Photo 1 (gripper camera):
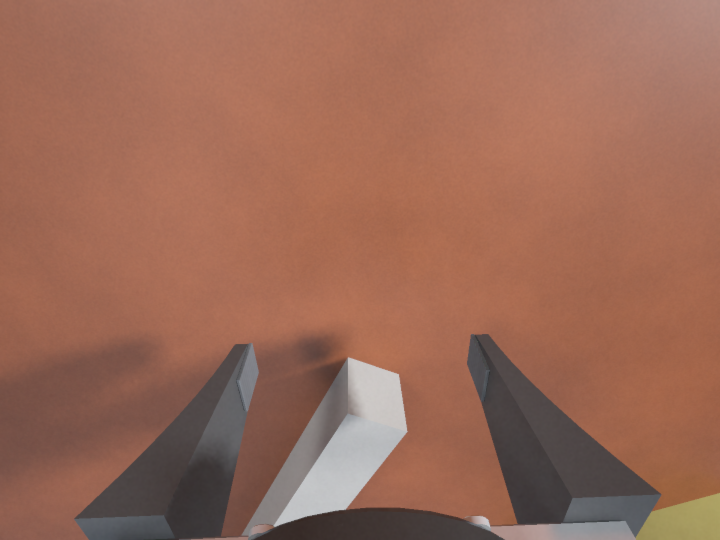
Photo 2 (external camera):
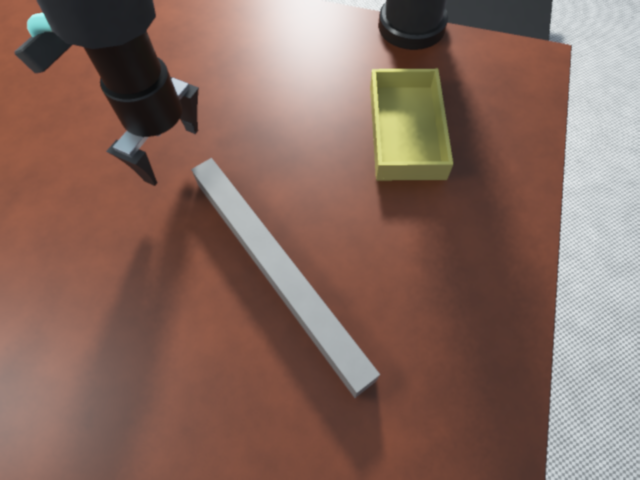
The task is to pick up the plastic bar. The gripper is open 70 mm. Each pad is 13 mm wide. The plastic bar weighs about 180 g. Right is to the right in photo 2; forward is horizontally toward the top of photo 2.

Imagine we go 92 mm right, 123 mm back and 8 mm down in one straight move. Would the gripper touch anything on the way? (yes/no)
yes
